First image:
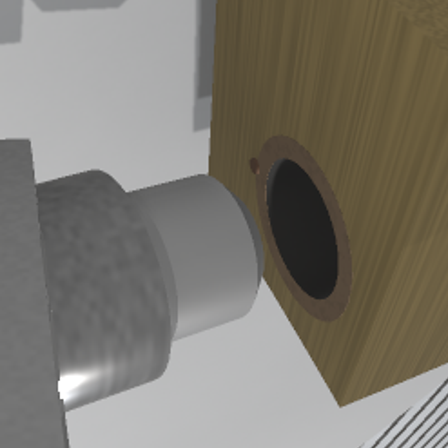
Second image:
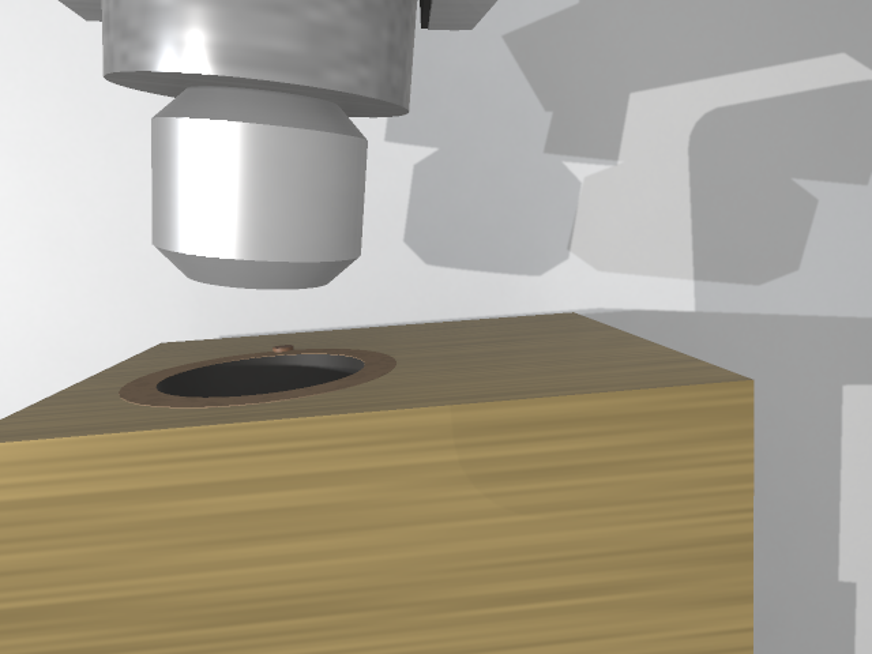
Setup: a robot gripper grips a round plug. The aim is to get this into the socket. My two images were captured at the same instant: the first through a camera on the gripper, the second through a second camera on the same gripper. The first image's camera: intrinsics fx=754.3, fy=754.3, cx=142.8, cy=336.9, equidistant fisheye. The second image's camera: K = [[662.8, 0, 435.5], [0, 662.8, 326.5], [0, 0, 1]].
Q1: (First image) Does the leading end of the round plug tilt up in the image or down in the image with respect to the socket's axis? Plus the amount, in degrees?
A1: Down, 1°
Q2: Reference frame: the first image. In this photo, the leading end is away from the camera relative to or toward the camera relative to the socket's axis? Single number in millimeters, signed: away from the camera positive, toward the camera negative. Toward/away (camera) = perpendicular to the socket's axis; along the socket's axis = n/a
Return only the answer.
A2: 0.4
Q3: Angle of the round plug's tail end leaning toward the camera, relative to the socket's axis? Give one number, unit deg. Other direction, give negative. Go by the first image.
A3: 10
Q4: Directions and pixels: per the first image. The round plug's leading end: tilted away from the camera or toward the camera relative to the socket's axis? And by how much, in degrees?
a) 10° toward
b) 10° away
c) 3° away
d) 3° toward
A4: b
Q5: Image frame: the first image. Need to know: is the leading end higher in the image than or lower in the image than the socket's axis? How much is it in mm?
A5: Higher, 0.9 mm
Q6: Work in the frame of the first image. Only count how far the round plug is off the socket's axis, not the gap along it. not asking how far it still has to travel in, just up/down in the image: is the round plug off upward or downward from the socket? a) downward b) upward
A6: b
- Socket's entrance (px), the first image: [300, 229]
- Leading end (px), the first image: [234, 241]
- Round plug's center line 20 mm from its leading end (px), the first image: [64, 293]
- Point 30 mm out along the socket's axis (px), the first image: [42, 312]
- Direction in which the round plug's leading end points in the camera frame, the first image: [0.89, -0.30, 0.34]
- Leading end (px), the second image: [259, 277]
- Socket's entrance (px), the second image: [264, 373]
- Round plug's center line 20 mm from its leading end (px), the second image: [267, 15]
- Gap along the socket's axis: 7.8 mm
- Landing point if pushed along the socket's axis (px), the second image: [268, 370]
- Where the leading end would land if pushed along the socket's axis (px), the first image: [296, 222]
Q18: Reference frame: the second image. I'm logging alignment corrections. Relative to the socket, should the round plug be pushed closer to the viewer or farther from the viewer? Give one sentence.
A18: It should be pushed closer to the viewer.
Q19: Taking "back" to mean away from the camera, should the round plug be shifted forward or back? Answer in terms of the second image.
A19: forward
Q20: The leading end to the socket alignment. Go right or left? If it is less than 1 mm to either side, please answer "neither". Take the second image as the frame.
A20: neither
